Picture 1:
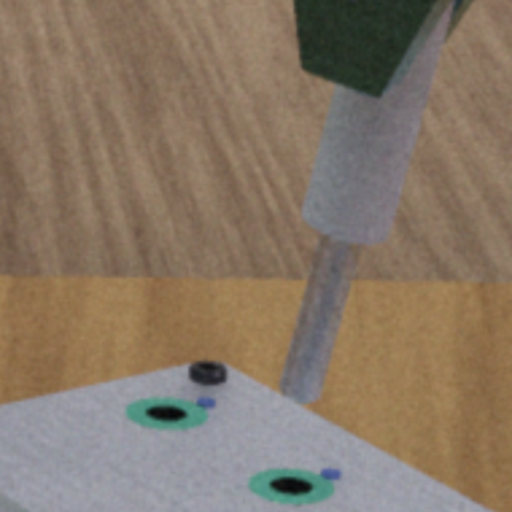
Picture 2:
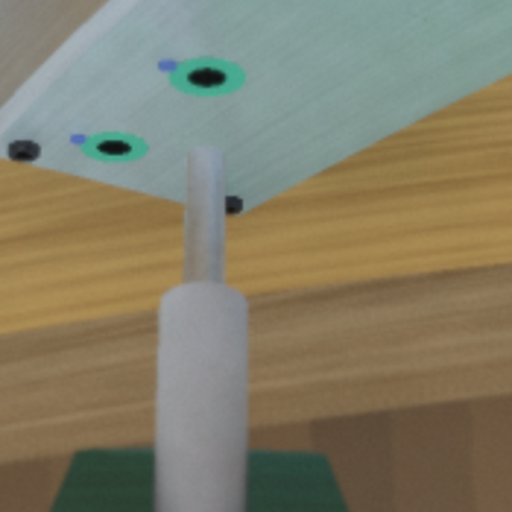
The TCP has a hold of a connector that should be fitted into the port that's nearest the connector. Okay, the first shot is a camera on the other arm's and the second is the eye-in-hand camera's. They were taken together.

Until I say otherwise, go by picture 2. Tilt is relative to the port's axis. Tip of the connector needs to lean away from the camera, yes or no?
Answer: No

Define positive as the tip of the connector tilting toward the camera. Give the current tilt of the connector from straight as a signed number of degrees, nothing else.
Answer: -10.5

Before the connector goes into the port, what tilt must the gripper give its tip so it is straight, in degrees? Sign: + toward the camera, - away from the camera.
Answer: +10.5°
